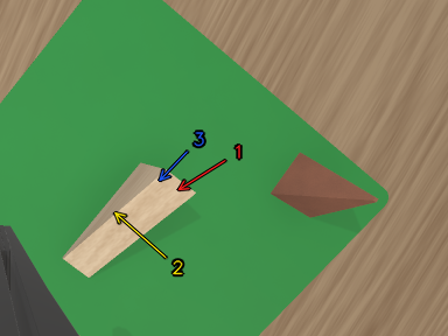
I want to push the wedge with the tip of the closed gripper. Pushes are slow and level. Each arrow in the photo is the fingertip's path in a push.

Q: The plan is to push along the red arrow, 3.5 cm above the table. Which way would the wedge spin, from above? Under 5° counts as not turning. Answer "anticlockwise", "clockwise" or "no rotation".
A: no rotation
